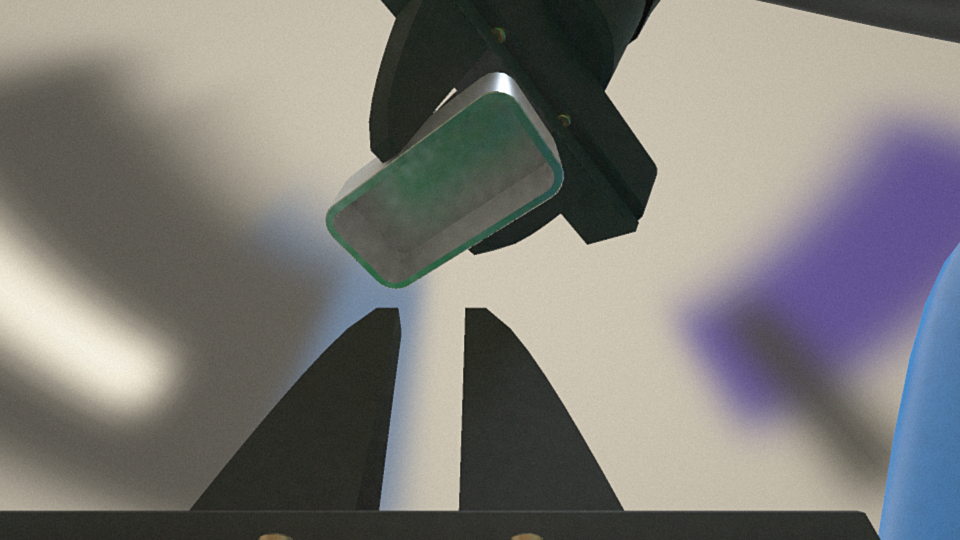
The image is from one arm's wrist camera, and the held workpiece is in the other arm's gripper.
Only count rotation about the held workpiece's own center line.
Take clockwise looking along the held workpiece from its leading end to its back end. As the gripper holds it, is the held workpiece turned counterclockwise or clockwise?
clockwise
